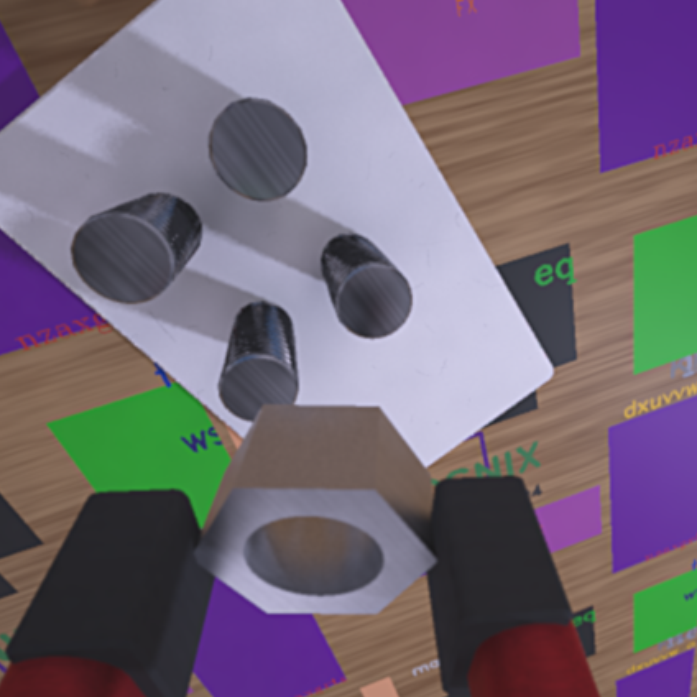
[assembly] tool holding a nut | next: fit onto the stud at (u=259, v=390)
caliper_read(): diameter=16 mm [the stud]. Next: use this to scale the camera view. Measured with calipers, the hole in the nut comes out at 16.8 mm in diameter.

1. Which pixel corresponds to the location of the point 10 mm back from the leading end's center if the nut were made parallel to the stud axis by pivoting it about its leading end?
(336, 522)
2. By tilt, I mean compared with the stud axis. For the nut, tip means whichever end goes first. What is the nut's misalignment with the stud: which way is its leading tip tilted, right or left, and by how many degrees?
Right, 12 degrees
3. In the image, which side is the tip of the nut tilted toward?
Right
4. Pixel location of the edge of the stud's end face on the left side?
(221, 393)
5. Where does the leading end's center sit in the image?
(328, 471)
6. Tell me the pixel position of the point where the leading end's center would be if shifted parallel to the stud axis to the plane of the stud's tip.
(313, 376)
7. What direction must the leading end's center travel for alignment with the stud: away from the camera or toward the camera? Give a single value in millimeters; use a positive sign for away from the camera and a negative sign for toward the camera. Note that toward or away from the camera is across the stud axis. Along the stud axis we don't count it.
3
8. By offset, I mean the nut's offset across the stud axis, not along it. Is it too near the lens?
Yes
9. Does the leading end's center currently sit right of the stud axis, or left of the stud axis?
Right
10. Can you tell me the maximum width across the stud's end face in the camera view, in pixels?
75 px
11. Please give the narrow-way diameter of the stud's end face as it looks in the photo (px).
64 px
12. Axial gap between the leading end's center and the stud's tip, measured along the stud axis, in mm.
30 mm
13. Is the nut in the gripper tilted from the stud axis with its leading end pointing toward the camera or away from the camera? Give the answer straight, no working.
Toward
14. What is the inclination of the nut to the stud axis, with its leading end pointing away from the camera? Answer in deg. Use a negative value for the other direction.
-11
